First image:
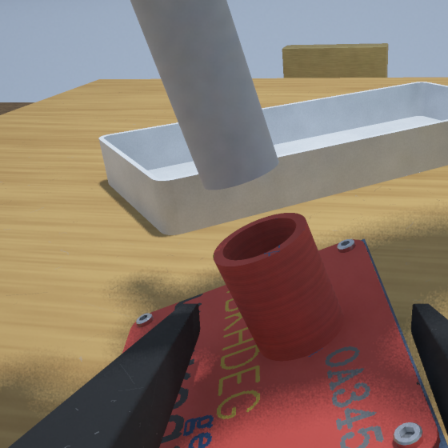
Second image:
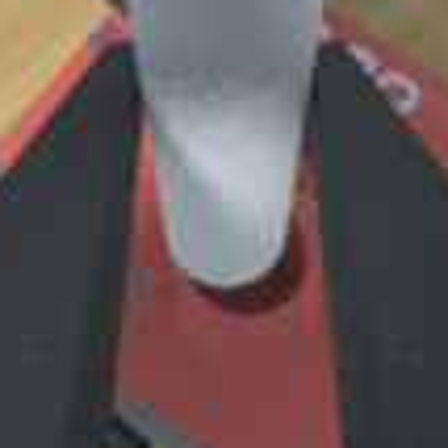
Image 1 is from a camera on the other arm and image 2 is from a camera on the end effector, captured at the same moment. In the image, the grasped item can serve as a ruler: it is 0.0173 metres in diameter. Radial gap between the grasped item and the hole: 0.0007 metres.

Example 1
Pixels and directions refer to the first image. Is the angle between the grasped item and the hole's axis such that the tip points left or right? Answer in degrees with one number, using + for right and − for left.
-4

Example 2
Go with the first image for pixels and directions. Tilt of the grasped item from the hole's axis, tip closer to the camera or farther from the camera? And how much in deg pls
closer, 2 degrees

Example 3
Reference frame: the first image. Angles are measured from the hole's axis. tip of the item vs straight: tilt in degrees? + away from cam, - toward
-2°

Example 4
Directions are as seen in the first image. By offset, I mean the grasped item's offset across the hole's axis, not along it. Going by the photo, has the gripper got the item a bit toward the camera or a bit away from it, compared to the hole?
A bit toward the camera, 2.6 mm.
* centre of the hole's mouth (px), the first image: (259,238)
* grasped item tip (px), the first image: (241,173)
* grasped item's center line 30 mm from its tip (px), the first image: (188,28)
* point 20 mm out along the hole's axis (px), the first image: (223,160)
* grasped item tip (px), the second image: (225,226)
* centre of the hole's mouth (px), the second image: (247,256)
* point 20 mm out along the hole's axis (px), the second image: (249,213)
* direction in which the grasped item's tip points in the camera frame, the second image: [0.00, 0.36, 0.93]
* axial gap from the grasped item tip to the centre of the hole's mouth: 16.5 mm
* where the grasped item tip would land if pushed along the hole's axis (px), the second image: (225,260)
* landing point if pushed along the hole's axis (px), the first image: (269,238)
